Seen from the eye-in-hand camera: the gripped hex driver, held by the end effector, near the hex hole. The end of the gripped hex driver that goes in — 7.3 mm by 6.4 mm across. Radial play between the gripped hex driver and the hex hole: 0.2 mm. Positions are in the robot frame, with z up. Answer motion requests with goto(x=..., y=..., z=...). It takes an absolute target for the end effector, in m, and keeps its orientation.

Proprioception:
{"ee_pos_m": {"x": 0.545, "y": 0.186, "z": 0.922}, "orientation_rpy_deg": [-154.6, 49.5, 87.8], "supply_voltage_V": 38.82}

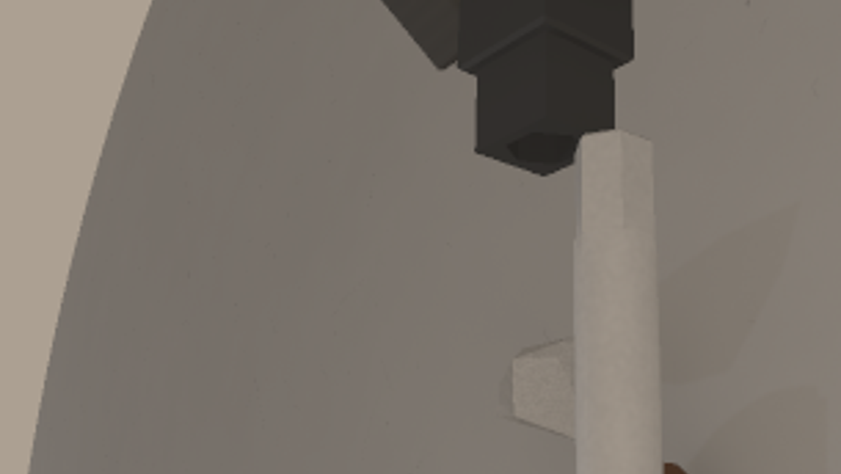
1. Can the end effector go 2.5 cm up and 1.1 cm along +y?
goto(x=0.545, y=0.197, z=0.947)
